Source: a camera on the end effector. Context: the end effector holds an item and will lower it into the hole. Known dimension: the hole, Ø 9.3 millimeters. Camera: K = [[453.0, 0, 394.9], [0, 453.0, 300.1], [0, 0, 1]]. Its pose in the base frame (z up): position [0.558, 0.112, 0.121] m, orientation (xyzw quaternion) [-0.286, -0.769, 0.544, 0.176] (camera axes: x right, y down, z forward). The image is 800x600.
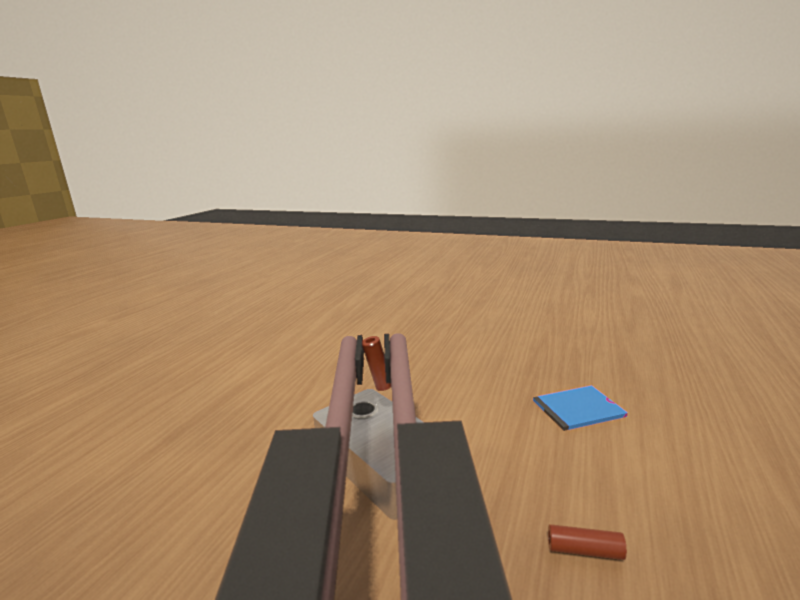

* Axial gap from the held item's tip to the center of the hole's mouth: 10.0 mm
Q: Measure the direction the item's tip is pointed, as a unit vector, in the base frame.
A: [-0.18, 0.12, -0.98]
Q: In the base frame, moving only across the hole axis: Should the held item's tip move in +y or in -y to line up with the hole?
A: -y
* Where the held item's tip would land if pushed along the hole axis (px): (385, 407)
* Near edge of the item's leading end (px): (384, 390)
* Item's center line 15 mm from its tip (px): (374, 353)
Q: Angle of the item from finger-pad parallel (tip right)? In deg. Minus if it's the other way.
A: 12
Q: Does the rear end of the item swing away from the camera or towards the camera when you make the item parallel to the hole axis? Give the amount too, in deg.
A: 0°
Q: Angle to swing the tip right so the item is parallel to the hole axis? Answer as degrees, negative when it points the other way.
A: -12
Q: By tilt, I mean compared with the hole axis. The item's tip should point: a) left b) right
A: a
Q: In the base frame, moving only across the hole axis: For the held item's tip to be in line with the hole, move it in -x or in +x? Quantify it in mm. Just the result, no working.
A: 7.3 mm +x
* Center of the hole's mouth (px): (363, 408)
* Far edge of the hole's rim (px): (362, 401)
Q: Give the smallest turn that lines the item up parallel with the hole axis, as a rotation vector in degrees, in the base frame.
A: [-7, -10, 0]
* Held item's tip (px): (384, 385)
